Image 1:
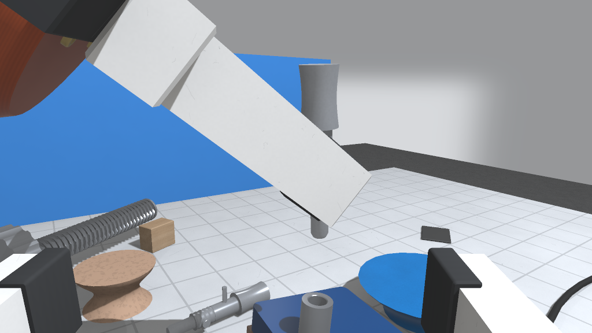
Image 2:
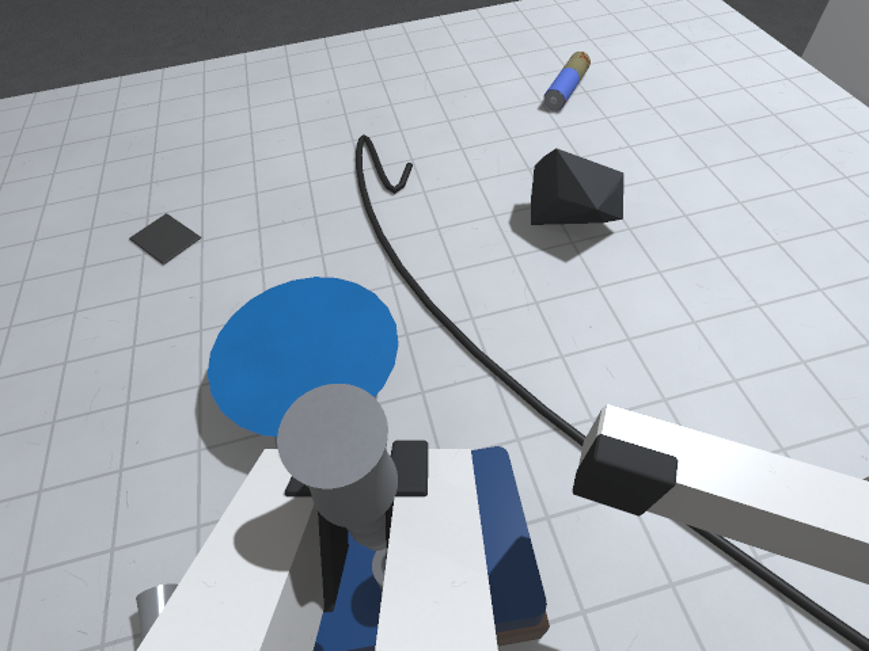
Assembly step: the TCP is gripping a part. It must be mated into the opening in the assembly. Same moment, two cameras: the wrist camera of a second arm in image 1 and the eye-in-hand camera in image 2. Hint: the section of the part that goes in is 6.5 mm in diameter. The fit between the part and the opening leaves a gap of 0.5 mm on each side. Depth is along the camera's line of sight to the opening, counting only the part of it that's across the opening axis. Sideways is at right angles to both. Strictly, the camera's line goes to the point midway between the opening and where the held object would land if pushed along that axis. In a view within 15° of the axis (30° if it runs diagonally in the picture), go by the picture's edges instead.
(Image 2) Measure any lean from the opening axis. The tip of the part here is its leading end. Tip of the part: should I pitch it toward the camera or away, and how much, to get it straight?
Toward, 10°

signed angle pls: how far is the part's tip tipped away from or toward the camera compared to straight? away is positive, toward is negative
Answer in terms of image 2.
+10°

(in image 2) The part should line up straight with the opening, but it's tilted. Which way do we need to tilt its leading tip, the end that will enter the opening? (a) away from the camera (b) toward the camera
b

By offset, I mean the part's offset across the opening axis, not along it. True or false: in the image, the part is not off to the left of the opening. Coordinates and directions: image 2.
False

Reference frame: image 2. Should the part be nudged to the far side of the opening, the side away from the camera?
Yes

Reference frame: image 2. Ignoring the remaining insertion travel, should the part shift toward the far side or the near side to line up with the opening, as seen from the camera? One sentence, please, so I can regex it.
It should shift toward the far side.

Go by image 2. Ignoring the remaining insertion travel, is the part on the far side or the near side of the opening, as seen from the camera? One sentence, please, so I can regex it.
It is on the near side.
